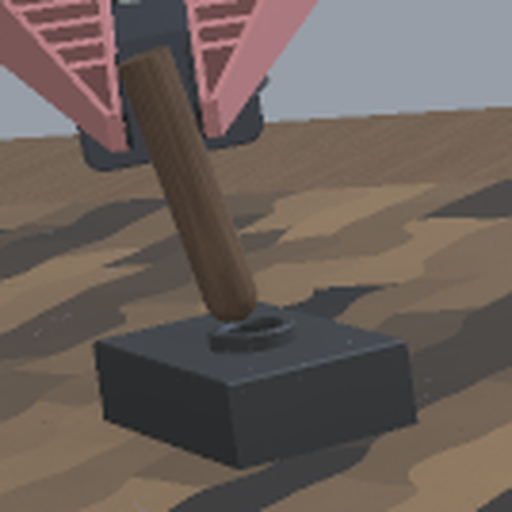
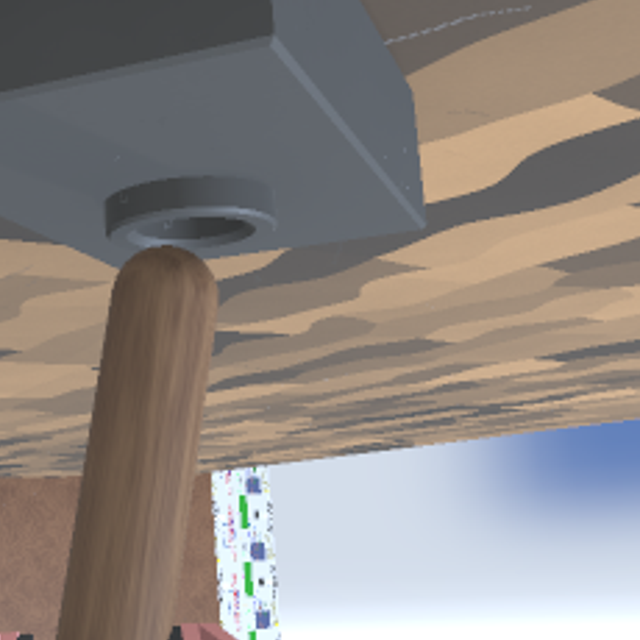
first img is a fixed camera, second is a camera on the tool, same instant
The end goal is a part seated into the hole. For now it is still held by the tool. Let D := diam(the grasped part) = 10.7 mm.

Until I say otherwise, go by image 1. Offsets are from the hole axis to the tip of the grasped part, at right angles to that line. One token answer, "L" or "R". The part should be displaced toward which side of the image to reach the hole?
R
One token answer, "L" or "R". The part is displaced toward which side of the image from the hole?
L
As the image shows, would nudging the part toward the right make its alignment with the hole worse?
No
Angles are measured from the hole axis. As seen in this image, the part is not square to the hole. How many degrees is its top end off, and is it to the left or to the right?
12 degrees, to the left
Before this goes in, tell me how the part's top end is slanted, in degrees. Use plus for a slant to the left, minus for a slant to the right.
+12°
